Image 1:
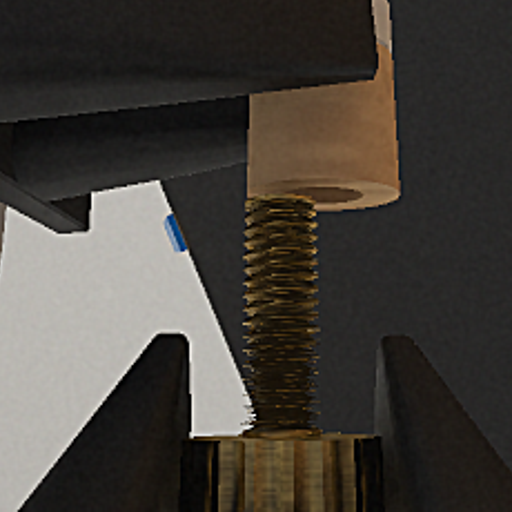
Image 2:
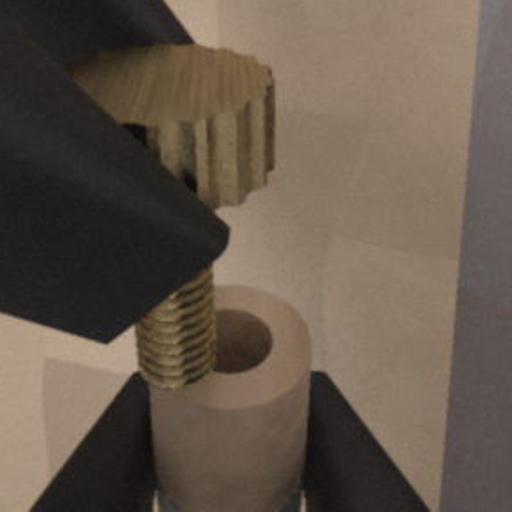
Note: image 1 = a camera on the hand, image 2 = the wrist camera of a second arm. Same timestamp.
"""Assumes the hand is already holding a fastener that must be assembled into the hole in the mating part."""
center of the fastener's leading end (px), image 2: (177, 361)

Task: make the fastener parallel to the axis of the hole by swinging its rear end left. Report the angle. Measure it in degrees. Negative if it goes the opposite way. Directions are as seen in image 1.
1.0

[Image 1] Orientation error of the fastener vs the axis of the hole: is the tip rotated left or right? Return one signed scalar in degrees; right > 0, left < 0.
-1.0
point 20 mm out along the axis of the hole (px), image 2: (229, 177)
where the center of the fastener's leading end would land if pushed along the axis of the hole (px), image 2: (177, 373)
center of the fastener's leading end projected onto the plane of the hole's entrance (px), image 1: (280, 185)
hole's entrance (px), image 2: (229, 339)
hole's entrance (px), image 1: (323, 195)

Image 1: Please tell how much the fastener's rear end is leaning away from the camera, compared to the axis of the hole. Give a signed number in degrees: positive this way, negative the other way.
-1.2
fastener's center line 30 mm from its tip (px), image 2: (159, 79)
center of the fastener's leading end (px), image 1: (280, 200)

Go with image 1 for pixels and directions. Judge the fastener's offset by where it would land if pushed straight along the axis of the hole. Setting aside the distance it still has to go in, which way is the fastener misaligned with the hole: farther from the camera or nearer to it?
Nearer

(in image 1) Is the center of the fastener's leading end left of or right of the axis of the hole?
left

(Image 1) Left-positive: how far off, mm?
5 mm

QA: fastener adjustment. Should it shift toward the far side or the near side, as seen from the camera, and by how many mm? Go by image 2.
Far side, 4 mm
